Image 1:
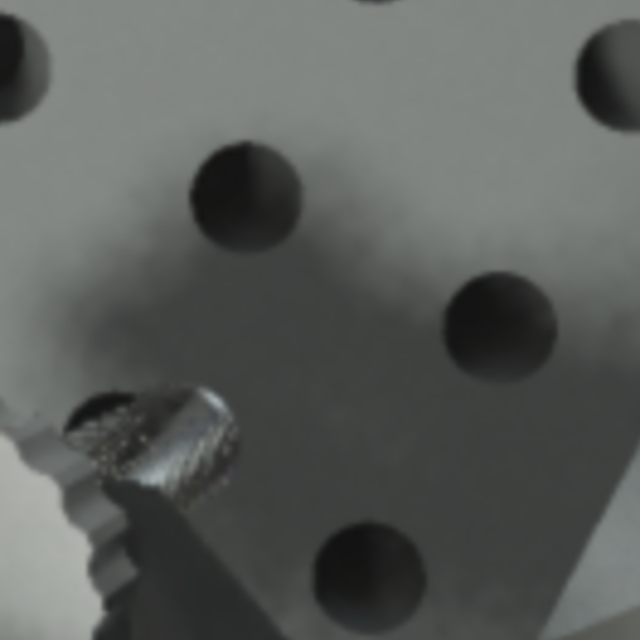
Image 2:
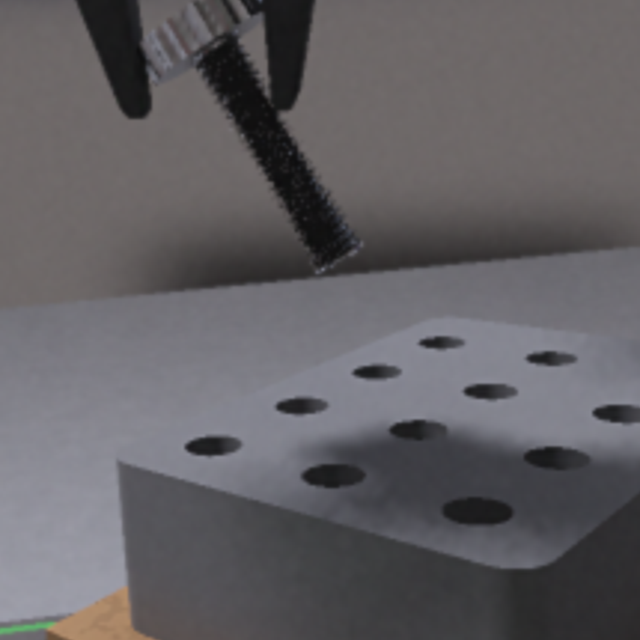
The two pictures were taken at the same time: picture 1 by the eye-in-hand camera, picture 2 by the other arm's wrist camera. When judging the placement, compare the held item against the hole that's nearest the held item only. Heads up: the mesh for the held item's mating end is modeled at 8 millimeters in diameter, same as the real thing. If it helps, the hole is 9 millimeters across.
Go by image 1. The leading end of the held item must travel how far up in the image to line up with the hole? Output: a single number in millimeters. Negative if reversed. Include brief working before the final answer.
Tip at [185, 439], hole at [116, 447]
Gap along the axis ≈ 29.5 mm
Pushed straight in, it lands at [125, 351]
Its miss has a component of 96.1 px up in the image
Scale that way ≈ 12.51 px/mm
Offset = 96.1 / 12.51 = 7.7 mm
Answer: -7.7
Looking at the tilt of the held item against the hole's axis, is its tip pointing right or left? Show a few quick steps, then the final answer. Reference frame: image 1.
Tip at [185, 439]
20 mm back along its center line: [71, 507]
If it were straight, that would be at [239, 519]
The difference has a component of 162.3 px left
At about 16.88 px/mm, that's 162.3 / 16.88 = 9.6 mm
Its tail end leans asin(9.6 / 20) = 29° that way, so its tip points right
Answer: right
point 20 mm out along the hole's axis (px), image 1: [153, 515]
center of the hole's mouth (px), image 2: [333, 475]
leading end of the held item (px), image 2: [339, 258]
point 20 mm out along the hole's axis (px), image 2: [328, 338]
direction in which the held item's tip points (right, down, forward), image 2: [0.52, 0.85, 0.10]
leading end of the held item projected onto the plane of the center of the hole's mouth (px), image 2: [345, 456]
